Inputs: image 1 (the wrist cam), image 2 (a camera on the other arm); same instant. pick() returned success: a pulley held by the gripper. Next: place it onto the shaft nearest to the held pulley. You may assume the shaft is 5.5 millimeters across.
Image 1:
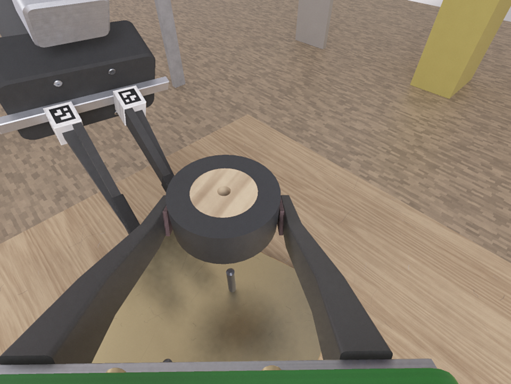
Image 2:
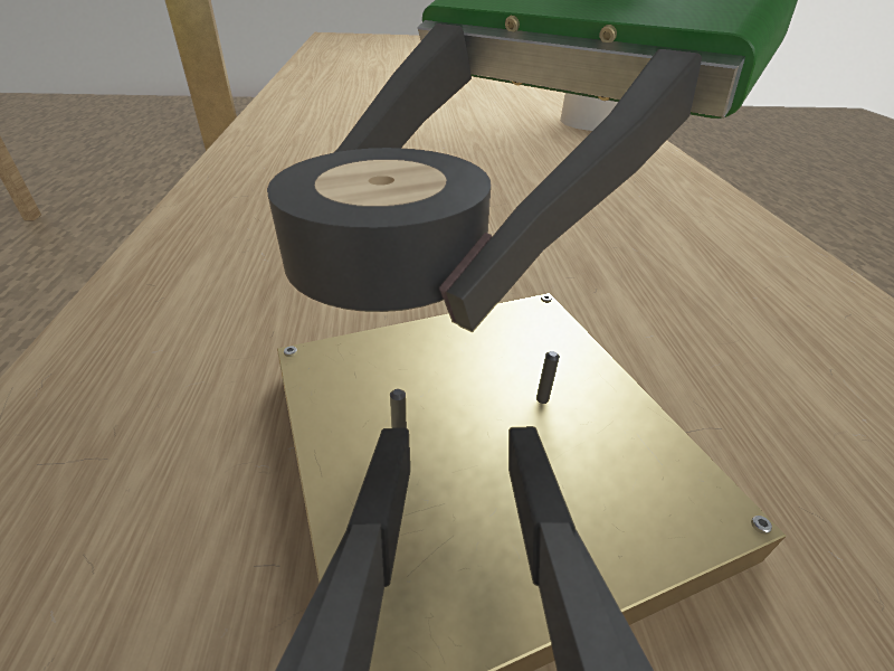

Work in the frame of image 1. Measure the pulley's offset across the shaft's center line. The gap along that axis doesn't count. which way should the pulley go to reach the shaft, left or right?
left
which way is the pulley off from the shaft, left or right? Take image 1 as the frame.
right
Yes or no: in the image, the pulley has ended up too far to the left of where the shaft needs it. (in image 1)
No
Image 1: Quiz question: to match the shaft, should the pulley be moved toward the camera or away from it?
Toward it
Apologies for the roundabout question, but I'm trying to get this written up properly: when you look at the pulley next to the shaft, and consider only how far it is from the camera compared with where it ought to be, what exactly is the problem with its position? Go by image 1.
It's too far from the camera
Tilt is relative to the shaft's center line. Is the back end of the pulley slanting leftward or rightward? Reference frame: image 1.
It slants rightward.
